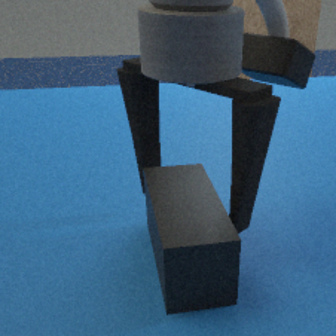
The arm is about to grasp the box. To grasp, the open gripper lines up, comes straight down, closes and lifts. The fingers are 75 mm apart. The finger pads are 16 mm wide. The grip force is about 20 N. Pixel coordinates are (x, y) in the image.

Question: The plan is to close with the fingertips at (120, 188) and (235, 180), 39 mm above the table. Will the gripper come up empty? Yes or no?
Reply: No
